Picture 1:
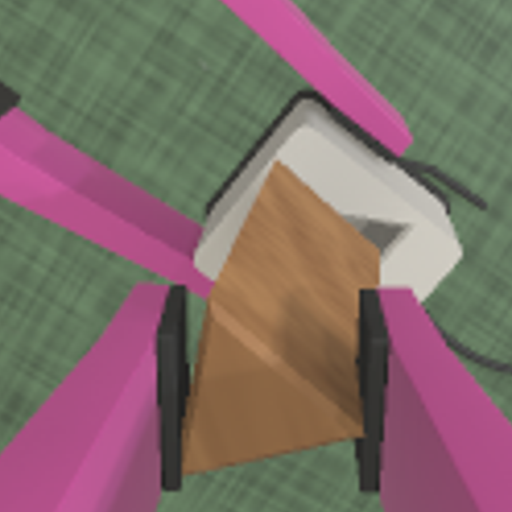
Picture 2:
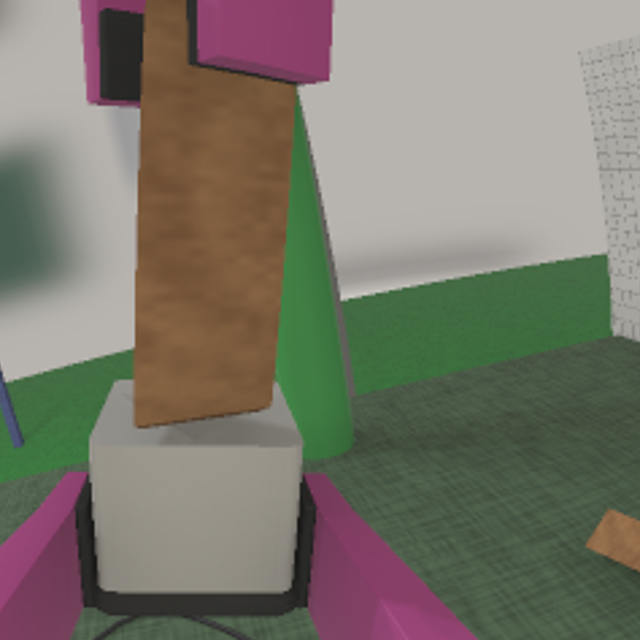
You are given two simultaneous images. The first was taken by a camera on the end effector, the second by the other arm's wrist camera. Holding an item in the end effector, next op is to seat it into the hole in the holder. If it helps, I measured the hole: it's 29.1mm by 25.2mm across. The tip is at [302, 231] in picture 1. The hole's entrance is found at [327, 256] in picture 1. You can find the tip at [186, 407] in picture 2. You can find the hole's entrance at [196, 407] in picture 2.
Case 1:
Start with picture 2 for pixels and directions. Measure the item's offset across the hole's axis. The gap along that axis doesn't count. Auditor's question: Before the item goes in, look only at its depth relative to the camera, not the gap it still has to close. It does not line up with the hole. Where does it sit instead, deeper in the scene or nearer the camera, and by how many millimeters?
Nearer the camera, 7.8 mm

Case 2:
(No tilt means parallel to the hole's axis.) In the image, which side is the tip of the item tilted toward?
Left

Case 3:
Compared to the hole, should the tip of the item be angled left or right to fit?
Right.

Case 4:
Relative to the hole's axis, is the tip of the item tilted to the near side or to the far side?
Far side

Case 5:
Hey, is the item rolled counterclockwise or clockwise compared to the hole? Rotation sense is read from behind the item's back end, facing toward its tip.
Clockwise

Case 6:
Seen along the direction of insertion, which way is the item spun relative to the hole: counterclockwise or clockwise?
It's spun clockwise.

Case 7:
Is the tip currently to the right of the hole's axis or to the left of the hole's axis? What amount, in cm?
Left, 0.18 cm
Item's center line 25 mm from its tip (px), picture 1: [289, 275]
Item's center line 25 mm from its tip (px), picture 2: [192, 274]
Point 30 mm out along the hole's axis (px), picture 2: [196, 256]
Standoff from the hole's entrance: 0.26 cm
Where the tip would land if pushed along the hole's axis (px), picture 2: [186, 420]
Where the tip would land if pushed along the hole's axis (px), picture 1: [302, 227]

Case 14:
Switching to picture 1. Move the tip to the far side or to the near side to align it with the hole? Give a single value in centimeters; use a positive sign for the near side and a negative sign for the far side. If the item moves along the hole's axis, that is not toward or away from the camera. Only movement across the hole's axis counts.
-0.62

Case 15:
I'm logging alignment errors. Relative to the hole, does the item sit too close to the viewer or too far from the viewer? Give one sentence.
It sits too close to the viewer.
